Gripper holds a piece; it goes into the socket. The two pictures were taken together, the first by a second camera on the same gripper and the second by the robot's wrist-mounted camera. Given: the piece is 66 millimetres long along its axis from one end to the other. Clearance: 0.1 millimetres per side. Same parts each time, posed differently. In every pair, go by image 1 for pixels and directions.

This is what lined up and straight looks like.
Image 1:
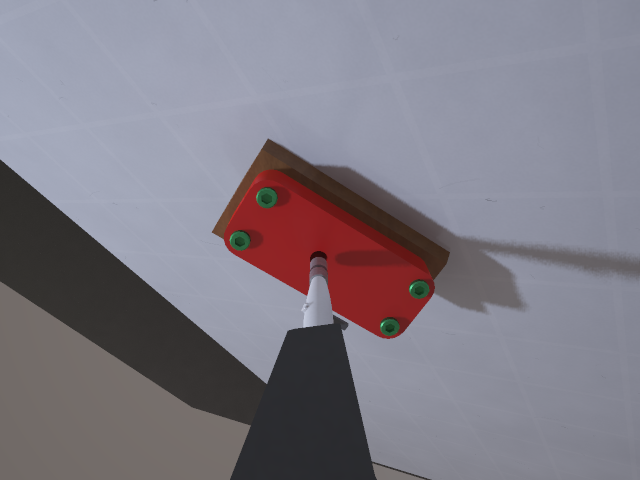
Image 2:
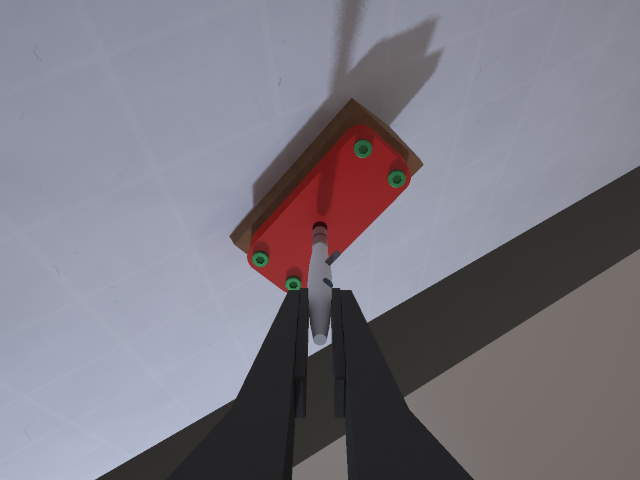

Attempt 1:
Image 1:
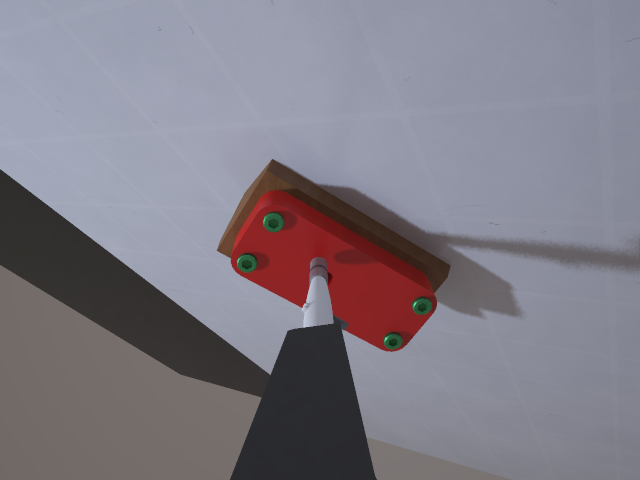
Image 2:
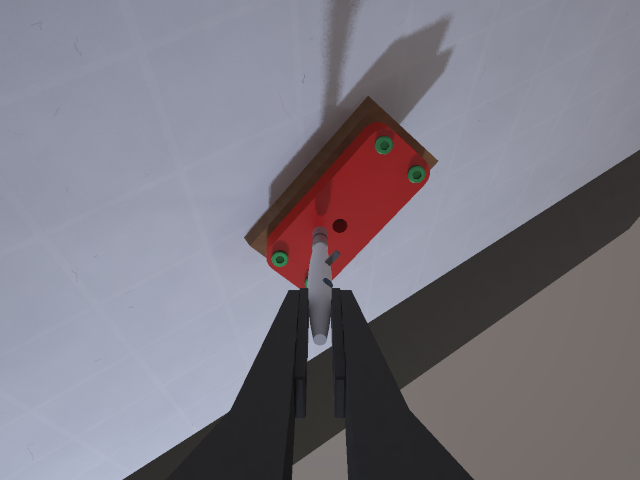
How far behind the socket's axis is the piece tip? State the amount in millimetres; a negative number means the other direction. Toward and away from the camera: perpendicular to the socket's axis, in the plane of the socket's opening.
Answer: -7.4
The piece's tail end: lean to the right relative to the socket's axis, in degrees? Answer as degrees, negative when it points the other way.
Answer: -2
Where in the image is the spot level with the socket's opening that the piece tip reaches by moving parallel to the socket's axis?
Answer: [318, 258]
